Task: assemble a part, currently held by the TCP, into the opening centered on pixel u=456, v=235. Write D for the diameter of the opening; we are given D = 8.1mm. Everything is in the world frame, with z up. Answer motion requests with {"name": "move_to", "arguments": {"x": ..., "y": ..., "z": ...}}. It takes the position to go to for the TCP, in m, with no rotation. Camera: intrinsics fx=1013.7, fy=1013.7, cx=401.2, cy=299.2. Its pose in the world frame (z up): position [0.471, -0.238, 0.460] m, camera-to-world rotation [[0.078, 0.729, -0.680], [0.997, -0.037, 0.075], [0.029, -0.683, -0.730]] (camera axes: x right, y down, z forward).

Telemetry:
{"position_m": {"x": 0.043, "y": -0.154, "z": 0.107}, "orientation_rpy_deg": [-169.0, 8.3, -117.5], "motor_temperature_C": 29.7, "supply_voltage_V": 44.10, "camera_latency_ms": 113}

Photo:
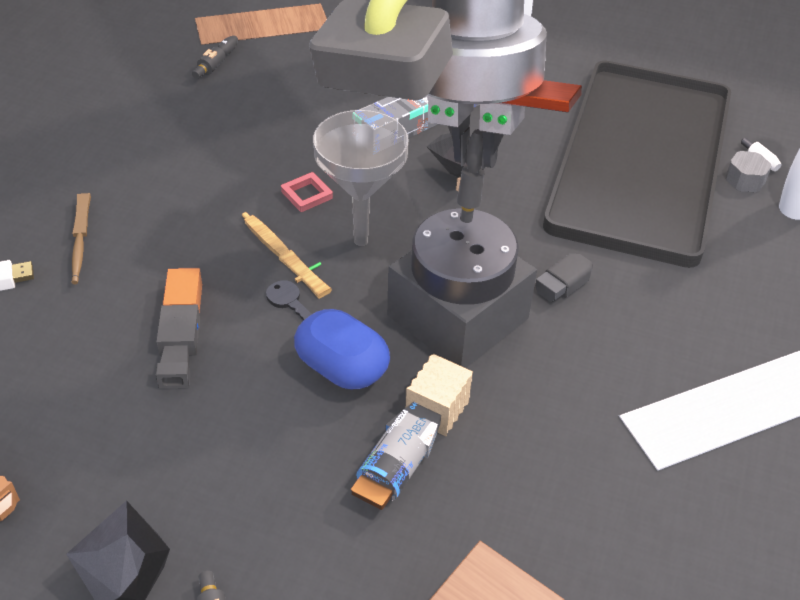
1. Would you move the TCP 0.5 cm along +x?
{"name": "move_to", "arguments": {"x": 0.048, "y": -0.154, "z": 0.107}}

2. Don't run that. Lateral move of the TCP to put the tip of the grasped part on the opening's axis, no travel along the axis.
{"name": "move_to", "arguments": {"x": 0.050, "y": -0.160, "z": 0.107}}
